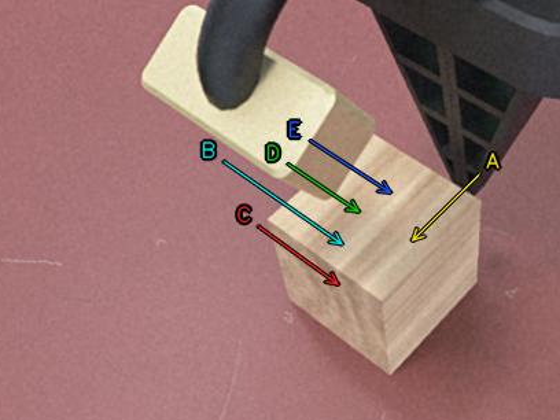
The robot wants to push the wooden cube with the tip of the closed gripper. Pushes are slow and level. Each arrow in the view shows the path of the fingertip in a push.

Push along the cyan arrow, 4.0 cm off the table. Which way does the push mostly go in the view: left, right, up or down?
right

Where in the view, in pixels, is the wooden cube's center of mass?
(379, 252)

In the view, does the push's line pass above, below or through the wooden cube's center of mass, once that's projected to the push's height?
Below it

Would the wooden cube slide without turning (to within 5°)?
No.
